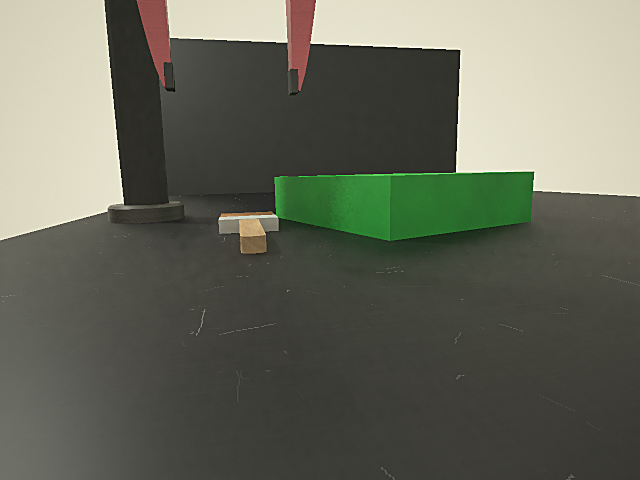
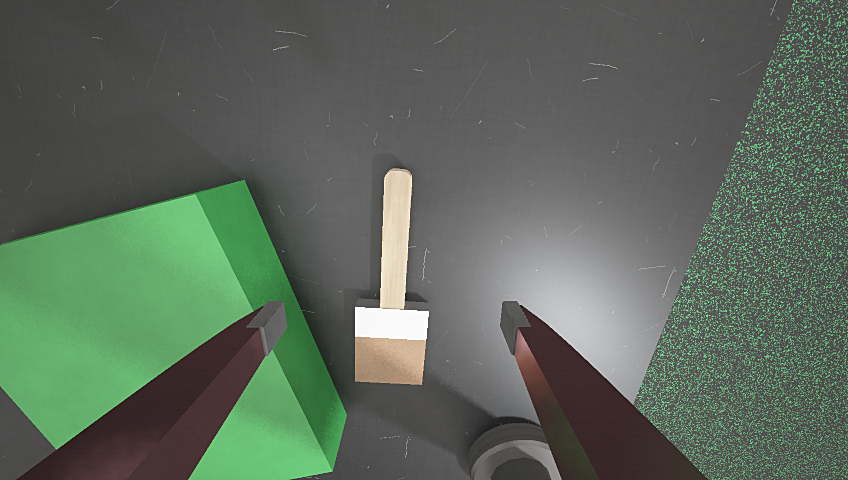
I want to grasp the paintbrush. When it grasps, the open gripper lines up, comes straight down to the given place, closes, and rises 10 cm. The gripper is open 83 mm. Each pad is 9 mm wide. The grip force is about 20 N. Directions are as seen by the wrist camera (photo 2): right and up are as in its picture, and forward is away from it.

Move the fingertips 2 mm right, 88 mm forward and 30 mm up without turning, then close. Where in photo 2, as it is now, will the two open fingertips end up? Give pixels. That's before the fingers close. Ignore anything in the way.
(346, 237) and (471, 237)

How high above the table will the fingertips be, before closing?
21 mm

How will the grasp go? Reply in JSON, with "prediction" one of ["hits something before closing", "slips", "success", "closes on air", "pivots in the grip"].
{"prediction": "closes on air"}
